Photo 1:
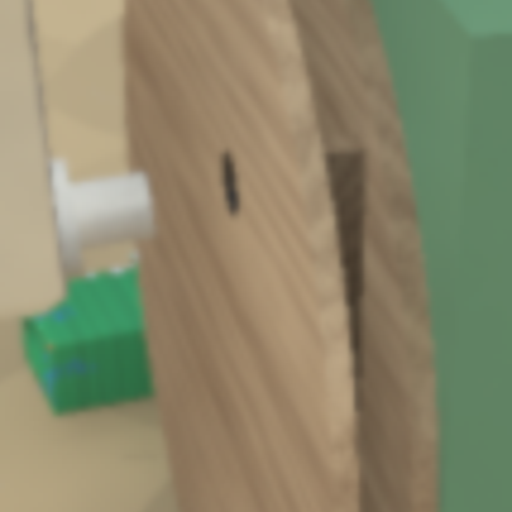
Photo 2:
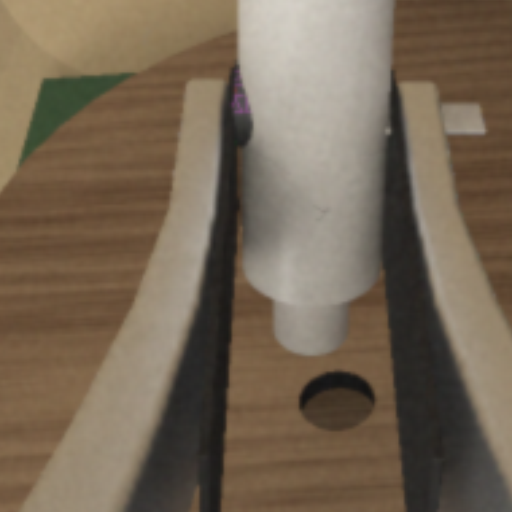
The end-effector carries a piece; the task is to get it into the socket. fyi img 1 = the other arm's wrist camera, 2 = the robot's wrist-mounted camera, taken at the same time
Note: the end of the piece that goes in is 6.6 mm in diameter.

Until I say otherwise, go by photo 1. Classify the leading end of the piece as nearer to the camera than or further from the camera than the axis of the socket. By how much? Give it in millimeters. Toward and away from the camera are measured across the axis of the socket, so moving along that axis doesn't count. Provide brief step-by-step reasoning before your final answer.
Photo 1: tip at (149, 205), socket at (230, 184)
Photo 2: tip at (311, 331), socket at (337, 400)
Let g be the gap along the axis, d the offset away from photo 1's camera, and s the offset downward in photo 1
s ≈ 1.1 mm
In photo 1 it looks 8.2 mm out along the axis: 0.98 g + 0.2 d = 8.2
In photo 2 it looks -1.7 mm across the axis (right is positive): 0.9 d - 0.43 s = -1.7
Solving: g = 8.6 mm, d = -1.4 mm
Answer: nearer, 1.4 mm
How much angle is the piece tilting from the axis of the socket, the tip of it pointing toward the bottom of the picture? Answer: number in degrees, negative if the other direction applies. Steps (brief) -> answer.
Tip at (149, 205)
10 mm back along its center line: (50, 221)
If it were straight, that would be at (50, 216)
The difference has a component of 5.8 px toward the bottom of the picture
At about 10.11 px/mm, that's 5.8 / 10.11 = 0.6 mm
Its rear end leans asin(0.6 / 10) = 3° that way, so its tip points toward the top of the picture
Answer: -3
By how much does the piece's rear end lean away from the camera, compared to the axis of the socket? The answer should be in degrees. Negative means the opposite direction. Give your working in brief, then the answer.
If it were straight, the piece would be seen about 81° from end-on
It's seen about 88° from end-on
Its rear end leans 88 - 81 = 7° further from the camera, so its tip points nearer to the camera
Answer: 7
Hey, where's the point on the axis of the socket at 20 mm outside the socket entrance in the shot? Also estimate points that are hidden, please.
(34, 206)
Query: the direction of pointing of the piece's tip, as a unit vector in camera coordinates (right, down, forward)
[0.98, -0.18, 0.13]
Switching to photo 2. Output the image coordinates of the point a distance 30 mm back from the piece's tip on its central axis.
(315, 25)
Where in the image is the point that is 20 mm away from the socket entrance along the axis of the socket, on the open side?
(322, 237)
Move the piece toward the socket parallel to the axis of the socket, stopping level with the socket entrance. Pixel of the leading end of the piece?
(318, 398)
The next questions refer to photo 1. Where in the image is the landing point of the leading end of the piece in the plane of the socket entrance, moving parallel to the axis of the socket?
(234, 195)
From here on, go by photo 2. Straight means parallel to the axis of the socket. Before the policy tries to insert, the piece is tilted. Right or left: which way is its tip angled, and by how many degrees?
Left, 5 degrees
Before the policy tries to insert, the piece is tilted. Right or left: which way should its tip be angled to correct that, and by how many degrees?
Right, 5 degrees
